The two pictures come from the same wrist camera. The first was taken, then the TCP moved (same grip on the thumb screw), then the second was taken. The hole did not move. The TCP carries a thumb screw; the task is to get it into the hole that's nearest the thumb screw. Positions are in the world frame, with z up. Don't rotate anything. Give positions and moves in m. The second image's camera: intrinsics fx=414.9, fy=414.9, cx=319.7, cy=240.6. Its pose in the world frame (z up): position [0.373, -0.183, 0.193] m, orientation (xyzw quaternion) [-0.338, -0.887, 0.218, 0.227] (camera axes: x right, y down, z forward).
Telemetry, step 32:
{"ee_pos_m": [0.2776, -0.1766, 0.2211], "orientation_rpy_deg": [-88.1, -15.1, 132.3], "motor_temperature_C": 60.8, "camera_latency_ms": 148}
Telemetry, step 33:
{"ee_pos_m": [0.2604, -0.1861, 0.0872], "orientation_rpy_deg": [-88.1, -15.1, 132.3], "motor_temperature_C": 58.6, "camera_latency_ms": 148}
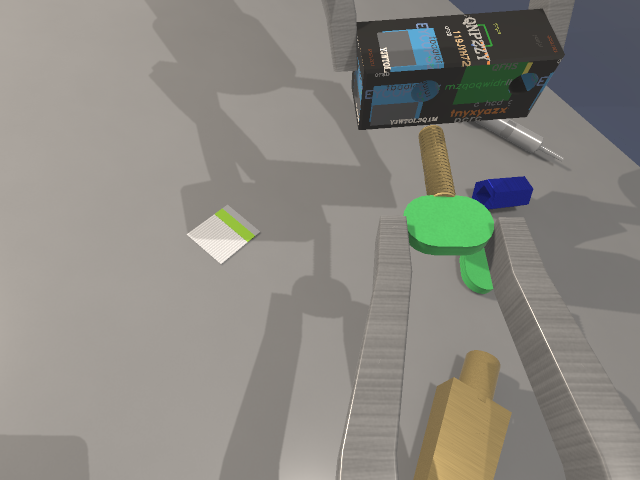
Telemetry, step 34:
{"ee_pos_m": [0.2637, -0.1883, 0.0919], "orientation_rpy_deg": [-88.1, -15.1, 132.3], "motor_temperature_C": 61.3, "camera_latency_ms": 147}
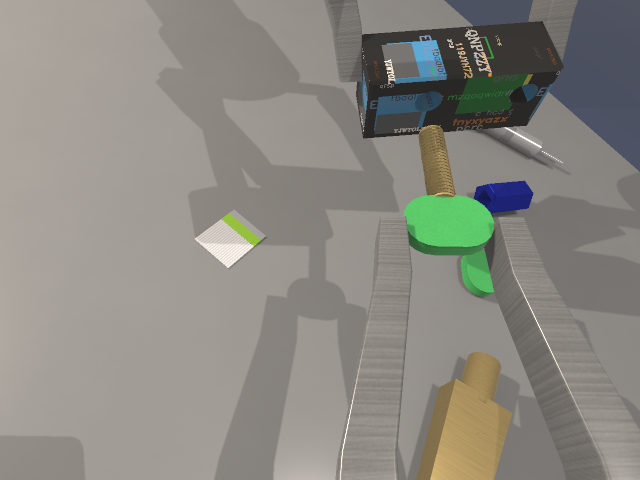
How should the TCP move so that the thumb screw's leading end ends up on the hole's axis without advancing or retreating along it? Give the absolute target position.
[0.2646, -0.1884, 0.0963]

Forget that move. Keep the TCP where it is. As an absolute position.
[0.2637, -0.1883, 0.0919]
